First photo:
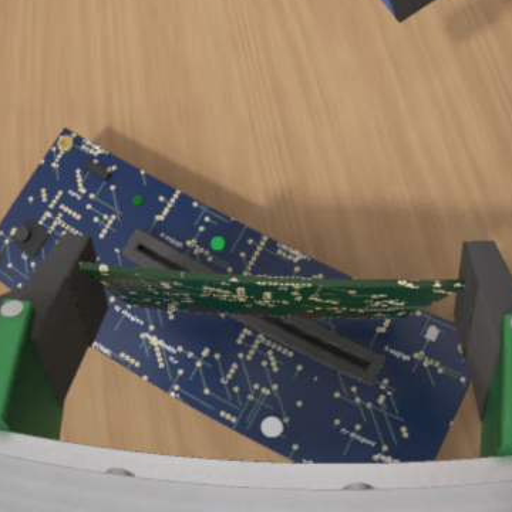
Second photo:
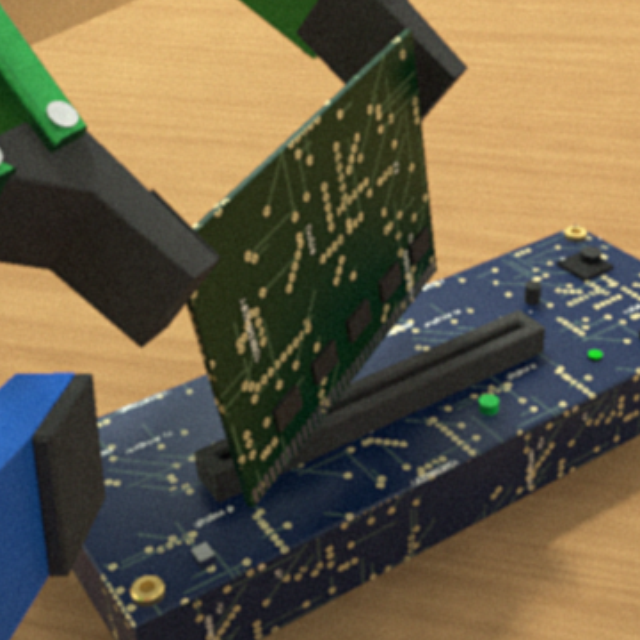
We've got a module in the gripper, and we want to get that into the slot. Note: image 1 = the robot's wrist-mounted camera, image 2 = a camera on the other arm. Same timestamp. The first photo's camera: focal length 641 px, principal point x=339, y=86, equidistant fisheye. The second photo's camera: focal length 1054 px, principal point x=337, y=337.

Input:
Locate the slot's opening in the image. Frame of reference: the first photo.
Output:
x=247, y=305
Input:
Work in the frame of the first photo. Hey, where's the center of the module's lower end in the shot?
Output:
x=267, y=313
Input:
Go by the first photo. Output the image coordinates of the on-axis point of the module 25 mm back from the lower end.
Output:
x=269, y=302
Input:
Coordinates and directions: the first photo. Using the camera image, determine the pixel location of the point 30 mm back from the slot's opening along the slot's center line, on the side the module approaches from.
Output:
x=232, y=285
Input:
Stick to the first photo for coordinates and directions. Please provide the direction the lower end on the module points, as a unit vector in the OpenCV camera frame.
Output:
[-0.13, 0.45, 0.88]
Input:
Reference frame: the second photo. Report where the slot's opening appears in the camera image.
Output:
x=381, y=384
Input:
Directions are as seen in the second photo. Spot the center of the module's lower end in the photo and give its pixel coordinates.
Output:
x=352, y=376
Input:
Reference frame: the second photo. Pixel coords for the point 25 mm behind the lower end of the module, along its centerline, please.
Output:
x=335, y=282
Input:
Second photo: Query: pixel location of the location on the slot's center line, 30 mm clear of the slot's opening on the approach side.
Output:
x=378, y=267
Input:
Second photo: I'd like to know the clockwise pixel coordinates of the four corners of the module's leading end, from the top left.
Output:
x=428, y=274, x=434, y=275, x=258, y=502, x=251, y=500
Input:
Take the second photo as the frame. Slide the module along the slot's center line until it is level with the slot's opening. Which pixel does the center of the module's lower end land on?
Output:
x=353, y=397
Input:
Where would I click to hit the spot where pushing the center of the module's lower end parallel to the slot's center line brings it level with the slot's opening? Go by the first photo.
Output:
x=269, y=316
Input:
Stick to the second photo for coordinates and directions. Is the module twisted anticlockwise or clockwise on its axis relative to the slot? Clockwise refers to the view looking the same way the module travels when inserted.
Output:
anticlockwise
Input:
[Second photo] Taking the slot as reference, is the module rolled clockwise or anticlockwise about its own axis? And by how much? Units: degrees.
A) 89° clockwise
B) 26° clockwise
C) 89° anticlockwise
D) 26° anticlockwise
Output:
D
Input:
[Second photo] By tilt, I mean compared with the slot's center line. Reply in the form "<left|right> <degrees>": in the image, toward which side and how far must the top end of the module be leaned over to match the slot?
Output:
right 6
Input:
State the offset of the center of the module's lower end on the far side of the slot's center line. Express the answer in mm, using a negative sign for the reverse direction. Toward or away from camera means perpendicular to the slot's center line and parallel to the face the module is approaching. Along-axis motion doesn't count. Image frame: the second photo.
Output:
-4.3
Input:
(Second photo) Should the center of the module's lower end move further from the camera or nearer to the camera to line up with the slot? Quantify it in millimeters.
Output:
4.3 mm further
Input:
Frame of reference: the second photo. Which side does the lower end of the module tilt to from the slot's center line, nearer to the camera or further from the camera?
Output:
further
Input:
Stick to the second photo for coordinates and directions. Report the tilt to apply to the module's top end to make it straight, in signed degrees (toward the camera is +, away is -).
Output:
-5°
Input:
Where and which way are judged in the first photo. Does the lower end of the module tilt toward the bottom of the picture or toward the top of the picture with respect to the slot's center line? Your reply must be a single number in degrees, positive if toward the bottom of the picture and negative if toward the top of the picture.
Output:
-3
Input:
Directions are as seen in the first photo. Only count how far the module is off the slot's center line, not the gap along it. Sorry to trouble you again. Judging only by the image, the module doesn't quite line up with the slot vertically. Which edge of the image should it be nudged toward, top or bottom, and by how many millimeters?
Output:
Top, 3.2 mm
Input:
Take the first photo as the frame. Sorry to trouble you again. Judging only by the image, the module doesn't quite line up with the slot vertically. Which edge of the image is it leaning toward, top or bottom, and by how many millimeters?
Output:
Bottom, 3.2 mm
